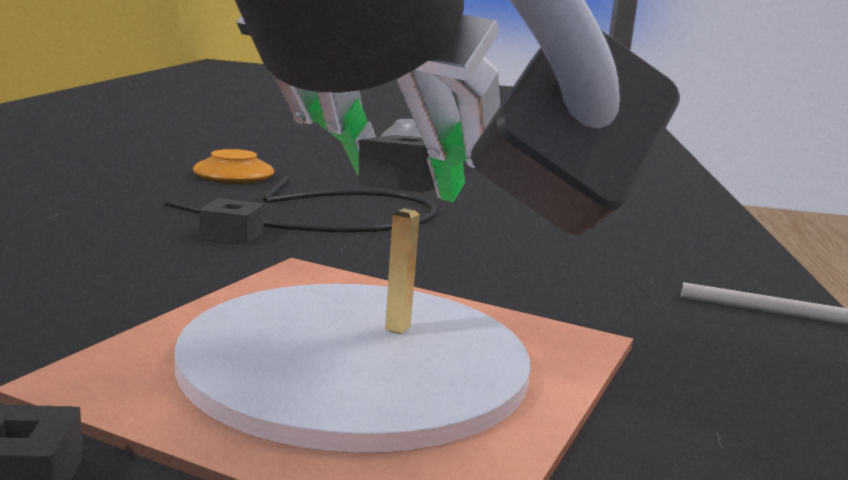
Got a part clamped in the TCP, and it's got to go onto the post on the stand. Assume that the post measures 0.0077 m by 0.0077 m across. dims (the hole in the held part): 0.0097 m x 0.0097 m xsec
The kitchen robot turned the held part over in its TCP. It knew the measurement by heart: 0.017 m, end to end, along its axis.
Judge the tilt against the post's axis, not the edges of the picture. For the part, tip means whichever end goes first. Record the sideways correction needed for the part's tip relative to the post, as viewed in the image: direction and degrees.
Left, 2°
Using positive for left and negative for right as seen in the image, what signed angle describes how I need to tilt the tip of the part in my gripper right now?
2°
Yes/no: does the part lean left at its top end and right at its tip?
yes
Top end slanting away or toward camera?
away
